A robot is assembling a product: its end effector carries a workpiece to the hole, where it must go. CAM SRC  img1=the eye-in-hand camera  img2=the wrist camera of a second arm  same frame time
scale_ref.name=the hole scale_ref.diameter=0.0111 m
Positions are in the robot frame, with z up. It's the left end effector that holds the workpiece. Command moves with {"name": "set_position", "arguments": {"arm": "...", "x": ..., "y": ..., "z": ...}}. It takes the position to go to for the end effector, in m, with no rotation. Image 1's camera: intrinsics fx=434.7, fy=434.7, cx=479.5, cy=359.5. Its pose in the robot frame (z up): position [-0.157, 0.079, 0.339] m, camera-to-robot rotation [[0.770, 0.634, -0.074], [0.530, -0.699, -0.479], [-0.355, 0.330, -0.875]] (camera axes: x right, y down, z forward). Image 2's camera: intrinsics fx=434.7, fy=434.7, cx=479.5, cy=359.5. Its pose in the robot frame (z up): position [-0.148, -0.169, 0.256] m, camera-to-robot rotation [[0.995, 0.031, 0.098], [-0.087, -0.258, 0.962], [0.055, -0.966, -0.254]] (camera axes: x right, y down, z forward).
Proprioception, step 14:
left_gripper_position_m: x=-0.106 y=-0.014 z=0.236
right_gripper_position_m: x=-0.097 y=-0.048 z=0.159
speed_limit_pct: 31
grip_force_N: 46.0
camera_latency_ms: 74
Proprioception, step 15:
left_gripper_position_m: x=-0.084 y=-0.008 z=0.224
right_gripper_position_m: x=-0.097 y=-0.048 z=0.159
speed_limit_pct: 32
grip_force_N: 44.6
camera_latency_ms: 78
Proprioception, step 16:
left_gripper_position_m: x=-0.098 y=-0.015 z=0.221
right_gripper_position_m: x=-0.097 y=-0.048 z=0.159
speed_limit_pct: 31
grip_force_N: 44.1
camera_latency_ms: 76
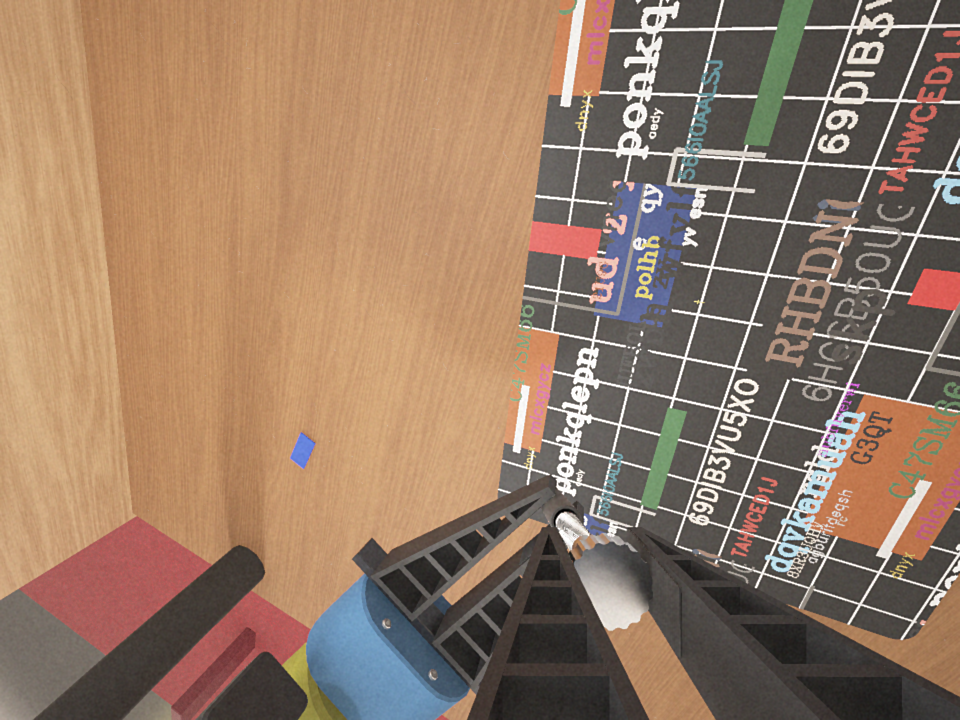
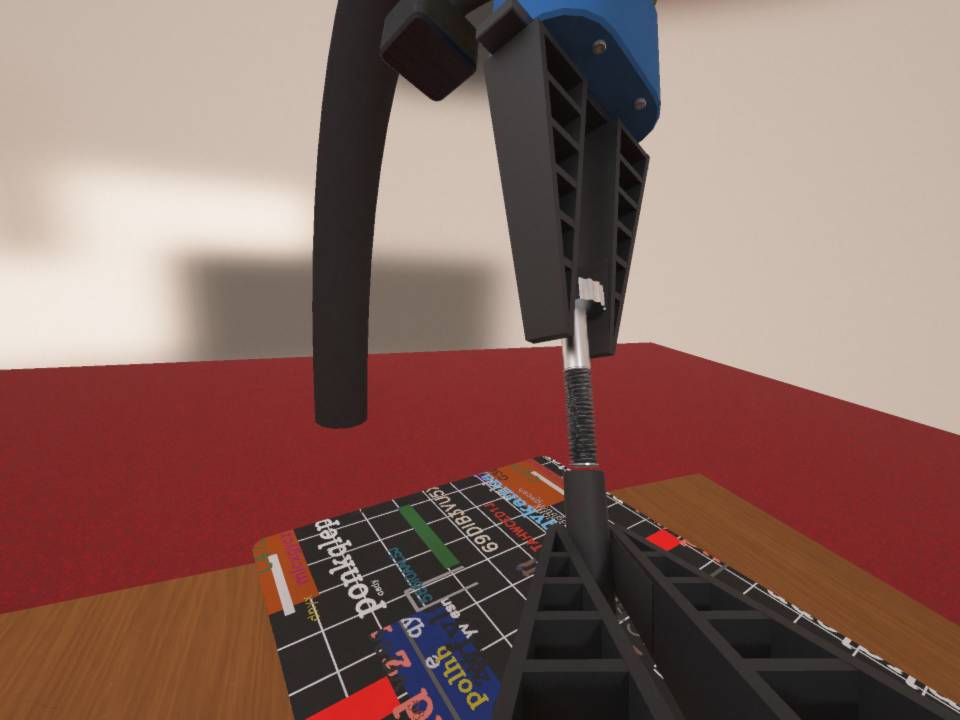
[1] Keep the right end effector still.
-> {"name": "set_position", "arguments": {"arm": "right", "x": -0.097, "y": -0.048, "z": 0.159}}
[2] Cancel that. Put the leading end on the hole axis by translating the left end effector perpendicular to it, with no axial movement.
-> {"name": "set_position", "arguments": {"arm": "left", "x": -0.098, "y": -0.015, "z": 0.221}}
